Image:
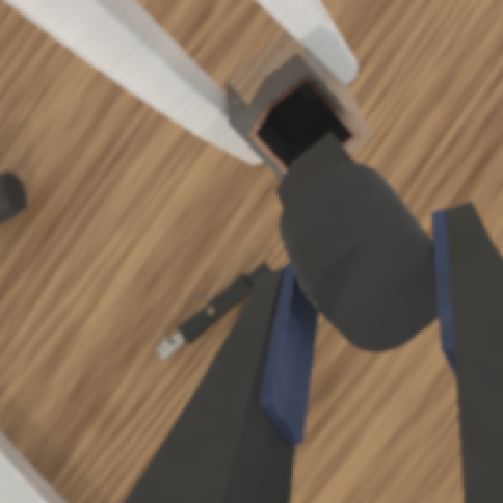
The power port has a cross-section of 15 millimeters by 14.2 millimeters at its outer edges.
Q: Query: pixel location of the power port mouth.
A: (301, 130)
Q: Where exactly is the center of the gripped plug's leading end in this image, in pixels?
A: (323, 185)
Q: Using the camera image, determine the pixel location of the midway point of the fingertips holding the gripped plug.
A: (374, 257)
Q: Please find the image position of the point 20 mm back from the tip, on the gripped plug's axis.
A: (353, 238)
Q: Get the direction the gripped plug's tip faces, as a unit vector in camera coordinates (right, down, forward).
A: [-0.30, -0.30, 0.91]
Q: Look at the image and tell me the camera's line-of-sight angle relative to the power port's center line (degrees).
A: 25
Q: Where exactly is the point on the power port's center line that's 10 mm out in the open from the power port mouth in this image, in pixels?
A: (307, 154)
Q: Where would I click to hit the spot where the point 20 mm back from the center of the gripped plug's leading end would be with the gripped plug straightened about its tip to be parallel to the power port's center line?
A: (341, 246)
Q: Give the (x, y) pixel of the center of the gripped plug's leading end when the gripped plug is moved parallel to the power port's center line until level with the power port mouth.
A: (310, 140)
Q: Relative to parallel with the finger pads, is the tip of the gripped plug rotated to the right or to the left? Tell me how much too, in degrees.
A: 17° left
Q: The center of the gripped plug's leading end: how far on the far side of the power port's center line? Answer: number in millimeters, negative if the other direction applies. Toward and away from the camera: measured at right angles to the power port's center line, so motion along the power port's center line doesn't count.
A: 2.4
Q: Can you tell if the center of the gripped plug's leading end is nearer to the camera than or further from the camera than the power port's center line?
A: further
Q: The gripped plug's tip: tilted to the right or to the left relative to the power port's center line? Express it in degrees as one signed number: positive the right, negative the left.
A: -6
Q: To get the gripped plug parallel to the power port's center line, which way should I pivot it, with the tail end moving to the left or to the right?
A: left
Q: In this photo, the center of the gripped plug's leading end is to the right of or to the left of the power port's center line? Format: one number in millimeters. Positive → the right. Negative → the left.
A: 1.2
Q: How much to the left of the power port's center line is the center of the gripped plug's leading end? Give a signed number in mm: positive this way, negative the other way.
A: -1.2
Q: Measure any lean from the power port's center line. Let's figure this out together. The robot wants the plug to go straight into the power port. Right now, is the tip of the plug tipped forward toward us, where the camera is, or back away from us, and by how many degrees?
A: Back away from us, 2 degrees.
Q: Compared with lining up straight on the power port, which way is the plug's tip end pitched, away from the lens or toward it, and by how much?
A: Away from the lens, 2°
